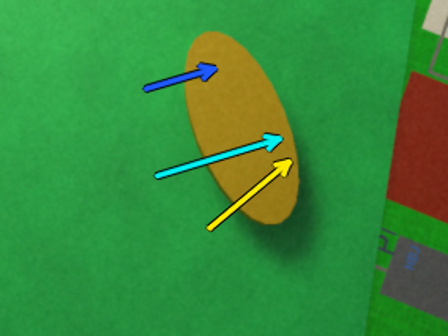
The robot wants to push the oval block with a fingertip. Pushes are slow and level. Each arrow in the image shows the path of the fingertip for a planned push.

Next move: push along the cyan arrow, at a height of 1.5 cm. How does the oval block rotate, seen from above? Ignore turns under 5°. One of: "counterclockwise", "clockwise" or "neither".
counterclockwise
